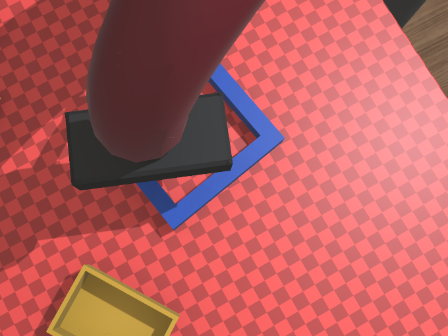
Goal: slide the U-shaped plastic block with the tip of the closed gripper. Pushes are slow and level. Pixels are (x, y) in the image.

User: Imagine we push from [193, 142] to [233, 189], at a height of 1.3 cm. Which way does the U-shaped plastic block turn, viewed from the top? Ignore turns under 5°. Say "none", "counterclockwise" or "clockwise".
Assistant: none
